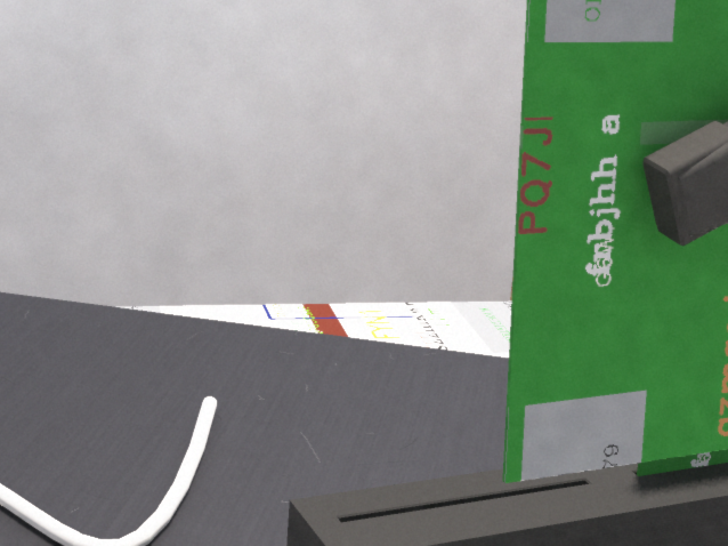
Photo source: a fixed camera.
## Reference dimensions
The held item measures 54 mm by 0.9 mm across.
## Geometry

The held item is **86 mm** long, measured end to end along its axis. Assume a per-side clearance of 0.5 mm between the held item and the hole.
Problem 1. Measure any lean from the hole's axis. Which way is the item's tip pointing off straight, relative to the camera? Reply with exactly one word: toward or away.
toward
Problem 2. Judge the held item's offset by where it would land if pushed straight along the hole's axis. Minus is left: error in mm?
30 mm
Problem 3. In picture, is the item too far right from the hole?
Yes
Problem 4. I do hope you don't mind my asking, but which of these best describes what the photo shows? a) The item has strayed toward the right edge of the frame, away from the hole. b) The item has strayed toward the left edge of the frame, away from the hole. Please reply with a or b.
a
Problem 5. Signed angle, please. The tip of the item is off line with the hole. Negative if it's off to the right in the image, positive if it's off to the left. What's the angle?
-4°
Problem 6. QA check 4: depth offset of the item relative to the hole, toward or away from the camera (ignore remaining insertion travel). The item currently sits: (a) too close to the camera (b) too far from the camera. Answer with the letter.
a
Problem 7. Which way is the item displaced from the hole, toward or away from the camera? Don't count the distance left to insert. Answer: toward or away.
toward
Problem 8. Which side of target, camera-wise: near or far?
Near.
